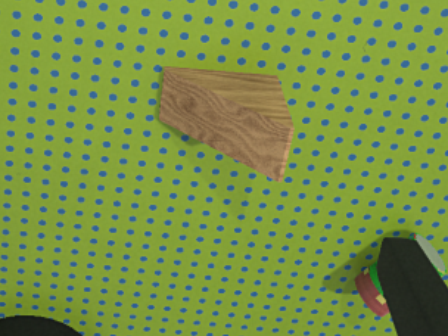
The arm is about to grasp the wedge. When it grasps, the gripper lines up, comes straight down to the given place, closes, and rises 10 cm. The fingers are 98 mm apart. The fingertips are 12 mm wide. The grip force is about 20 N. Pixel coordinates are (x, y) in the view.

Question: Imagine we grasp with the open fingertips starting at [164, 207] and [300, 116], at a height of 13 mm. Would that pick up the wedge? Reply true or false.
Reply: false
